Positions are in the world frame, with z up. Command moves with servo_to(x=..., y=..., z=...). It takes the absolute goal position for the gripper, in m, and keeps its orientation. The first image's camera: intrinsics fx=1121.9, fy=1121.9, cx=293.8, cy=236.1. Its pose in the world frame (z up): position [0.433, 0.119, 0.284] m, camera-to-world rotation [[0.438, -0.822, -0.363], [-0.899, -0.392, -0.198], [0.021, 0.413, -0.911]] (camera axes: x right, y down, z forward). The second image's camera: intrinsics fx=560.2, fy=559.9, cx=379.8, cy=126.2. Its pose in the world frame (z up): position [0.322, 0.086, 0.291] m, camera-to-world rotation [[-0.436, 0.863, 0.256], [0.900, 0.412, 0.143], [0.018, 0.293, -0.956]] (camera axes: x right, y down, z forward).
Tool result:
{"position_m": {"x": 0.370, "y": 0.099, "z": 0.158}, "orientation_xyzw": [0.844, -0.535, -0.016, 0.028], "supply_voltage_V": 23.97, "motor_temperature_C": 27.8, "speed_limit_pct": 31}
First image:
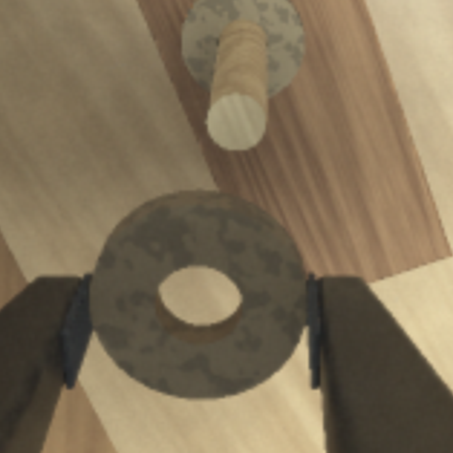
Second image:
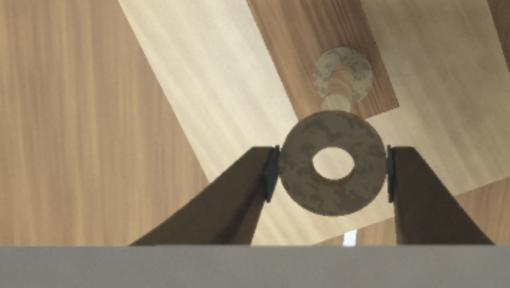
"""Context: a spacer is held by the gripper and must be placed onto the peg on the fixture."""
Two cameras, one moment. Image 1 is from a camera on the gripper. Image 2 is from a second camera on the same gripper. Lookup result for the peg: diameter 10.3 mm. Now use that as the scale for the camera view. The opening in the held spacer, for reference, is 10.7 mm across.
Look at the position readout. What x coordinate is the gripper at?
0.370

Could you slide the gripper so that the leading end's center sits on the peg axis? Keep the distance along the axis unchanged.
servo_to(x=0.373, y=0.097, z=0.158)

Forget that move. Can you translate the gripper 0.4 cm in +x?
servo_to(x=0.374, y=0.099, z=0.158)
